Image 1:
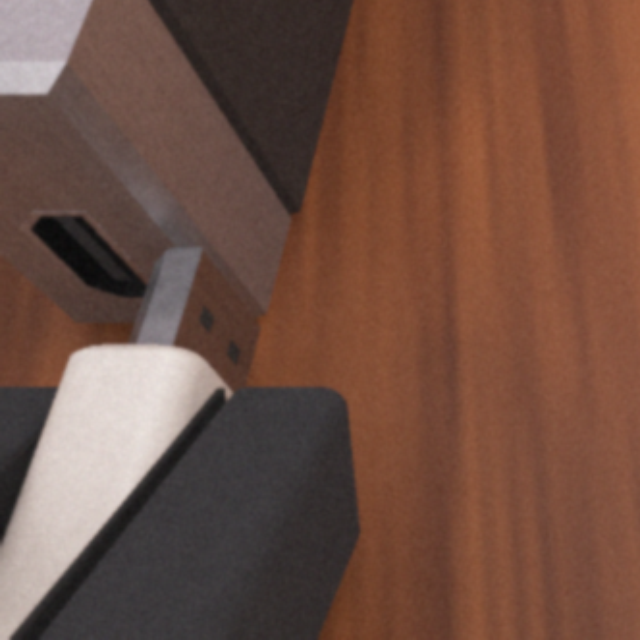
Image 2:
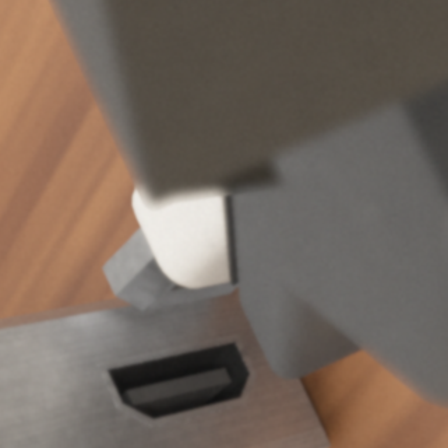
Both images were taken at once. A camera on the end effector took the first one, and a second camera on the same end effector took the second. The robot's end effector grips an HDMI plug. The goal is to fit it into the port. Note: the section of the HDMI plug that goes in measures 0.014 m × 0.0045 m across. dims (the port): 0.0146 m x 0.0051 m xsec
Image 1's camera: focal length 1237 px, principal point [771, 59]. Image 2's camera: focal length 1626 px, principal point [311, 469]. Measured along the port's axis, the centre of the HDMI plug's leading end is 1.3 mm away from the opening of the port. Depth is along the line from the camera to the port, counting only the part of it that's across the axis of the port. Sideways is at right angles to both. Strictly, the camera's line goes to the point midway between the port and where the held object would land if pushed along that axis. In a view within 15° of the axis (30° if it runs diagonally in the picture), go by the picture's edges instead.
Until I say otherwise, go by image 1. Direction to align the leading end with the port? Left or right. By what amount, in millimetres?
left, 9 mm

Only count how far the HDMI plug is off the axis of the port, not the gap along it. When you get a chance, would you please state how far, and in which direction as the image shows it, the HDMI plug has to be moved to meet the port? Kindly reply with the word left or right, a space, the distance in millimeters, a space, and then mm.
left 9 mm

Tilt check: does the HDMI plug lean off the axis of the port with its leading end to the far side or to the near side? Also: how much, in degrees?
far side, 1°
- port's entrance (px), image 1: [91, 258]
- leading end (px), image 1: [207, 287]
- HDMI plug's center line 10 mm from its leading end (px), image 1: [171, 404]
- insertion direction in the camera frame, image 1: [0.00, -0.81, 0.59]
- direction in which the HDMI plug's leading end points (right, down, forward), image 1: [0.00, -0.79, 0.61]
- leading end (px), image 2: [175, 280]
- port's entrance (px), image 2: [185, 382]
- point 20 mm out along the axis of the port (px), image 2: [324, 267]
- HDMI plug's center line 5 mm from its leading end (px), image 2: [205, 252]
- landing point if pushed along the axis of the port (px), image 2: [167, 287]
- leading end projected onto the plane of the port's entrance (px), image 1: [211, 273]

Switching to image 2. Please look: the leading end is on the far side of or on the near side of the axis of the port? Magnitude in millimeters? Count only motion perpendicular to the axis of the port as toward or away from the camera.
far side, 6 mm

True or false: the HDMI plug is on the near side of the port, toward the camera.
False
